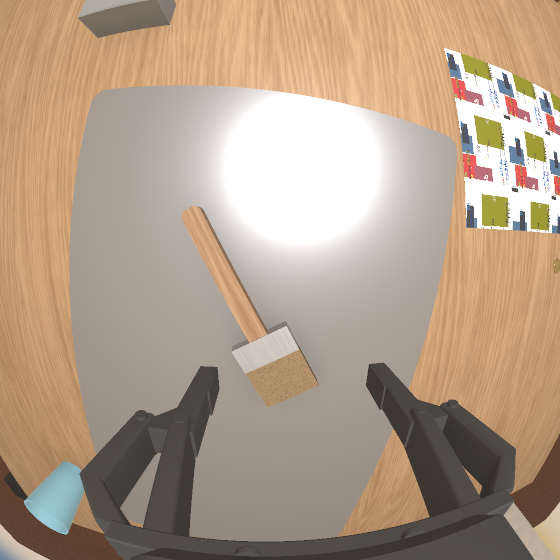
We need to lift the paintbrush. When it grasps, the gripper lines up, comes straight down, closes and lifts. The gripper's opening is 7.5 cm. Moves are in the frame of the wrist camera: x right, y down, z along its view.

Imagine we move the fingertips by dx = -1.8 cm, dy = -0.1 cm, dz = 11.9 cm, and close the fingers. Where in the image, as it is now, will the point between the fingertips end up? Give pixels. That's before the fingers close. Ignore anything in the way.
[268, 332]

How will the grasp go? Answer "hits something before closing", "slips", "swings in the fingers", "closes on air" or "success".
success
